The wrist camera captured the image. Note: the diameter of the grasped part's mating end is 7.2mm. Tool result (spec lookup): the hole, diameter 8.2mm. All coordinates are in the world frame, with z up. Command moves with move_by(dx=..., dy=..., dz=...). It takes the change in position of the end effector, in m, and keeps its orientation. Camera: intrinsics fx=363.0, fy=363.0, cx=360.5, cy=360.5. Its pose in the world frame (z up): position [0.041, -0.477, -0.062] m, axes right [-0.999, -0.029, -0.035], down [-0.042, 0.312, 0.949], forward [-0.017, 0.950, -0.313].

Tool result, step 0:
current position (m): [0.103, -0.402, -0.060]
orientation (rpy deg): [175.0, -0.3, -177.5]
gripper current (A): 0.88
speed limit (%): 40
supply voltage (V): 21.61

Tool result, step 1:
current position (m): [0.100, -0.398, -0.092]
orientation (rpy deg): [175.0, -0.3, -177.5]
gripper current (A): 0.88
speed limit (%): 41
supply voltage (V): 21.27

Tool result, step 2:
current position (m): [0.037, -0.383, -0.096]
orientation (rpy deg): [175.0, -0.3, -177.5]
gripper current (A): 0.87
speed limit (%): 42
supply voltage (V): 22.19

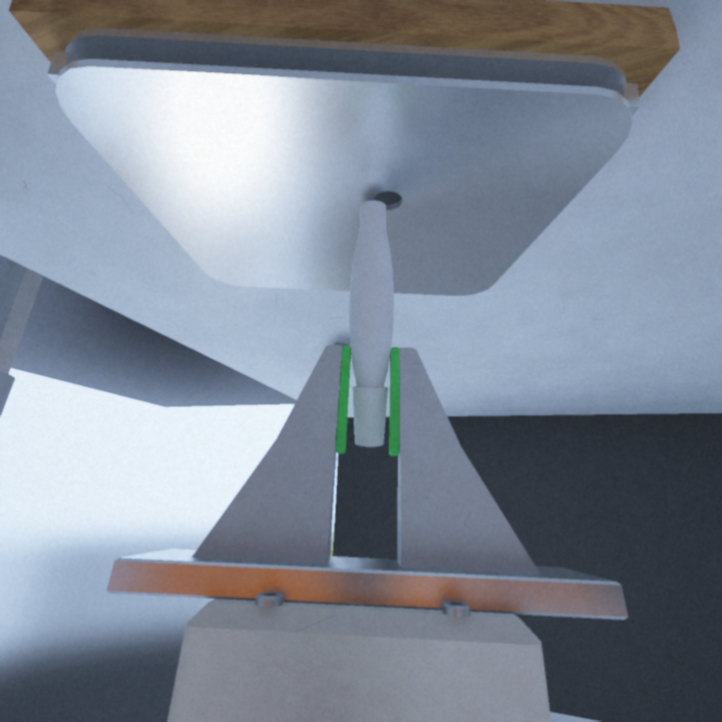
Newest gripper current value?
0.87 A
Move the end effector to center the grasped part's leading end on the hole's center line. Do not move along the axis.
move_by(dx=-0.004, dy=0.000, dz=0.000)
